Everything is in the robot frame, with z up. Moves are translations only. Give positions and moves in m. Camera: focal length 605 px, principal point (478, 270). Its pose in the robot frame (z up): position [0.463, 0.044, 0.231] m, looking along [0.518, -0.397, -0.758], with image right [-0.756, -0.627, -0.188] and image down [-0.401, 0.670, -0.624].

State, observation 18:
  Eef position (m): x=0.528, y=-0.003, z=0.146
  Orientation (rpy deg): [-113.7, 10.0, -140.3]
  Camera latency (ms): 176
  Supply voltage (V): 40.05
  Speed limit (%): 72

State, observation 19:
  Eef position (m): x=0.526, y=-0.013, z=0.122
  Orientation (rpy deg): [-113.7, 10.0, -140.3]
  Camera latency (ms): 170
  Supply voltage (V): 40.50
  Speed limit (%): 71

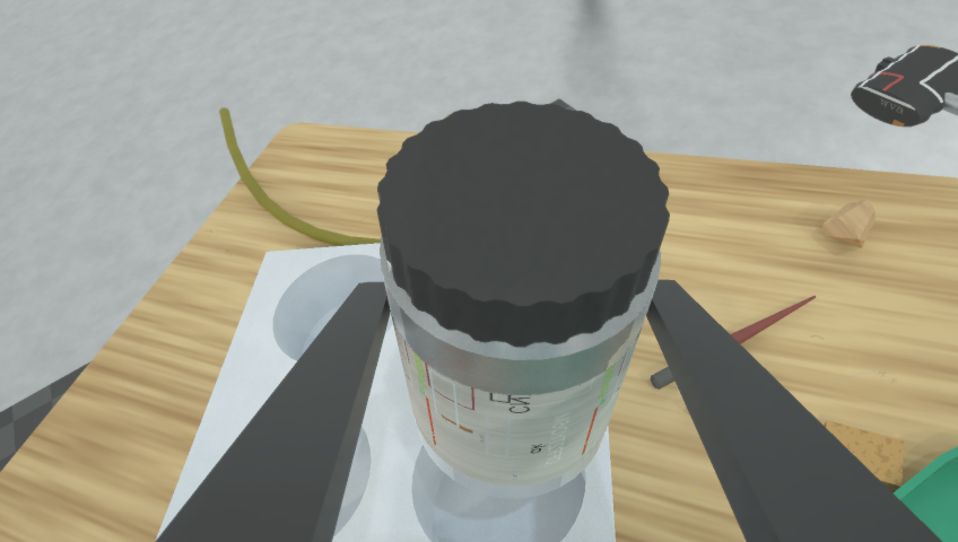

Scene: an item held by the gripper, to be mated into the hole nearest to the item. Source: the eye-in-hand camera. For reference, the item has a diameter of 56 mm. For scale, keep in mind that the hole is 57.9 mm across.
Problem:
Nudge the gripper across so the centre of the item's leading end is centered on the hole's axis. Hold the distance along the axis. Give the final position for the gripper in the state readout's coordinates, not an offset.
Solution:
x=0.528, y=-0.001, z=0.122
